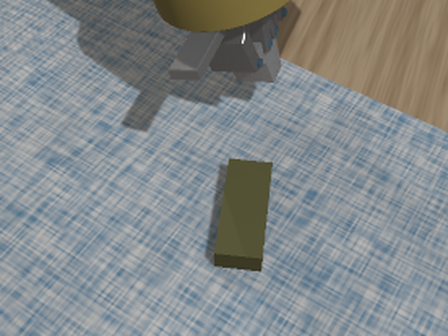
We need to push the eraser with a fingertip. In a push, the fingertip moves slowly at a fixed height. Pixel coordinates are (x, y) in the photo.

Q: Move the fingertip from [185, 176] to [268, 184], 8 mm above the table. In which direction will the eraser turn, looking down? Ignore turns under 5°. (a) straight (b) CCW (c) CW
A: c
